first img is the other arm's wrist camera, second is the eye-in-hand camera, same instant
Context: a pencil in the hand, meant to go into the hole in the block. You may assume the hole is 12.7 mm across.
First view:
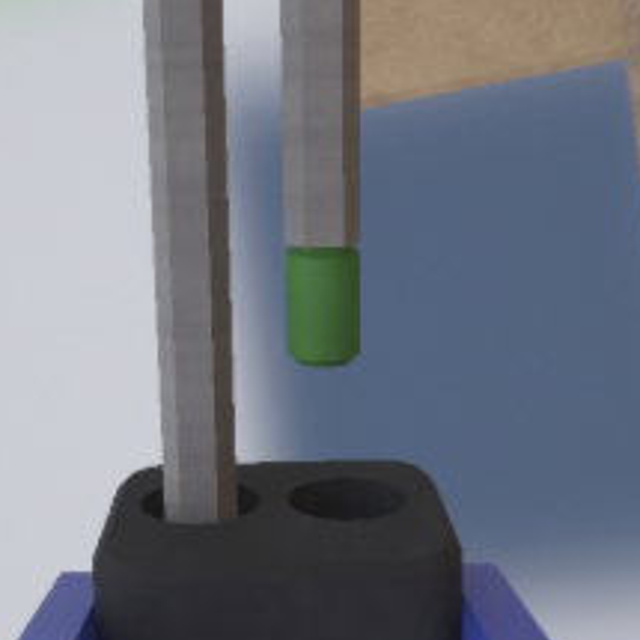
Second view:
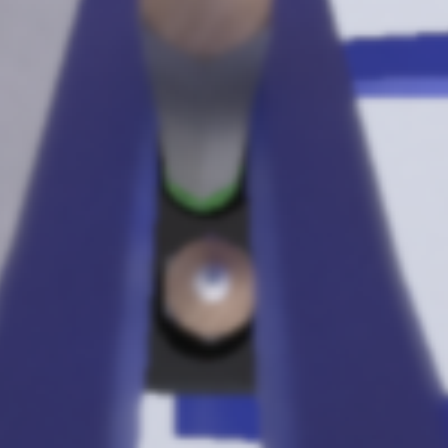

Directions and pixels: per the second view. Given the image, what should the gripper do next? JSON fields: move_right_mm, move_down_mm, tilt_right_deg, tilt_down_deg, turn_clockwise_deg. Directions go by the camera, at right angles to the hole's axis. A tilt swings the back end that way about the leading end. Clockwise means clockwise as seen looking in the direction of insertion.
{"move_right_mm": 0.7, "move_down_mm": -2.3, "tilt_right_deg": 0, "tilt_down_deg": 0, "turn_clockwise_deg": 0}
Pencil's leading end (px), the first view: [323, 360]
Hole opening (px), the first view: [346, 498]
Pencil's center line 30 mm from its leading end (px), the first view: [320, 60]
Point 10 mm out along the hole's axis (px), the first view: [346, 406]
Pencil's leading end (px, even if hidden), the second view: [202, 172]
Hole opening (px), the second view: [207, 162]
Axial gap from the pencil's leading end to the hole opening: 1.47 cm
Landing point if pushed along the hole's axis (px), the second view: [201, 182]
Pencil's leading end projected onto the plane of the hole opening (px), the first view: [325, 496]
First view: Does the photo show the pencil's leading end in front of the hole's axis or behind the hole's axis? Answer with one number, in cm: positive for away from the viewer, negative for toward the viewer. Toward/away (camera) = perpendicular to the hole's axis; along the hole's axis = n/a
0.06
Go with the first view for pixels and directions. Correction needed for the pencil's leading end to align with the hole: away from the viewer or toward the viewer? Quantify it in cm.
Toward, 0.06 cm
